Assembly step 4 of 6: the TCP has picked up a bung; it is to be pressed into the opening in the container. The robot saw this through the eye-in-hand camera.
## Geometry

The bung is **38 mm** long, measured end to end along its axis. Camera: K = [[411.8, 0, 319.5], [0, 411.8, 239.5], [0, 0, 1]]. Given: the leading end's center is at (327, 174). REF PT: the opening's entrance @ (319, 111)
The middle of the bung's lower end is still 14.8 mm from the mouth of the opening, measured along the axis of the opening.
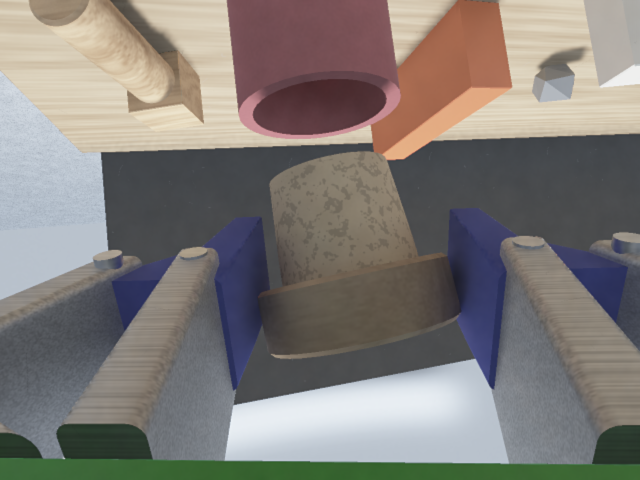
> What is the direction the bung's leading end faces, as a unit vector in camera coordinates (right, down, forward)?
[-0.21, -0.97, 0.11]

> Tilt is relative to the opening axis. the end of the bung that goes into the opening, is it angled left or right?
left

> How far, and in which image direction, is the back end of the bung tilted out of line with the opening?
6° to the right

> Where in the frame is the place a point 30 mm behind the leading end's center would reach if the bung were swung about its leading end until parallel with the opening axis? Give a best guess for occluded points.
(343, 301)

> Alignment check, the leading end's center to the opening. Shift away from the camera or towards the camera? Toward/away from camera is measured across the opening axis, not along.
towards

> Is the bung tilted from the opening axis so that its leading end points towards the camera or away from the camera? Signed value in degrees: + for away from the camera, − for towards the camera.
1

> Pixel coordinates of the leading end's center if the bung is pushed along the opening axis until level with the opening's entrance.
(320, 114)

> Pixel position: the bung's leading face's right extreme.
(385, 161)

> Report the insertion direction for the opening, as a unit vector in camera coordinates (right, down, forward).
[-0.12, -0.99, 0.08]

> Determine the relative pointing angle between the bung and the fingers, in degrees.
64°

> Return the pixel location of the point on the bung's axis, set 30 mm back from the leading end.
(356, 299)
